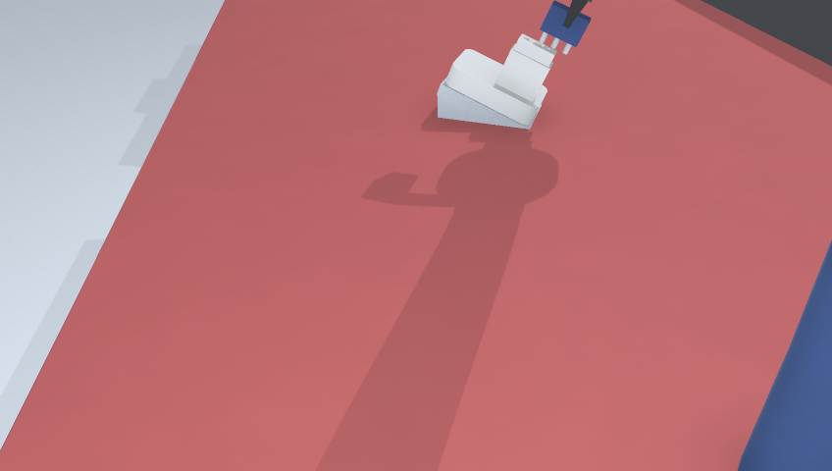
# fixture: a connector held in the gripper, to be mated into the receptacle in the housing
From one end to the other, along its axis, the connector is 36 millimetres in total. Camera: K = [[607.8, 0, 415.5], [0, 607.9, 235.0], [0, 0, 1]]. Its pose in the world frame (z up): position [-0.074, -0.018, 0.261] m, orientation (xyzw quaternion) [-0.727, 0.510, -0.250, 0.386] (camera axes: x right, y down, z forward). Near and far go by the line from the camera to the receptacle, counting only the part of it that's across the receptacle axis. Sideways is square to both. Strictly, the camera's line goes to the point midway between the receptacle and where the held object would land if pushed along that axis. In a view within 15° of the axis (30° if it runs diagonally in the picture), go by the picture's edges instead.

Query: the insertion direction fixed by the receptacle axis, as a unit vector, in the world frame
[0.00, 0.37, -0.93]
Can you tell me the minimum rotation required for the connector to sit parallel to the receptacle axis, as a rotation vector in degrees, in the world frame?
[0, 0, 0]
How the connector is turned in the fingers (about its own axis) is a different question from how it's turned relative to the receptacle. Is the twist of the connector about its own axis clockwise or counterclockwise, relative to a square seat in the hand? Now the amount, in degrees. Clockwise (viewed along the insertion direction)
0°
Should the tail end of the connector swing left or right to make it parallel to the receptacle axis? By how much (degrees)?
0°
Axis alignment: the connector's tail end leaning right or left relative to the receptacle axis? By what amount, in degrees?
0°
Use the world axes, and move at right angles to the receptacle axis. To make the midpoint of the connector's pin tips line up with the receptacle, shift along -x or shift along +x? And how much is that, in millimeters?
Can't tell exactly from this view: somewhere between 6.0 mm -x and 5.0 mm +x. I'd look again from closer, or from another side.
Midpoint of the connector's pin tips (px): x=553, y=47
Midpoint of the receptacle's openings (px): x=538, y=44
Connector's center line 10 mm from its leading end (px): x=558, y=37
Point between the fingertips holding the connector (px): x=567, y=22
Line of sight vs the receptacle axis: 70°
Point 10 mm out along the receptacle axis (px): x=543, y=34
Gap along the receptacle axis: 2.5 mm
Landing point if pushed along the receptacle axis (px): x=551, y=49
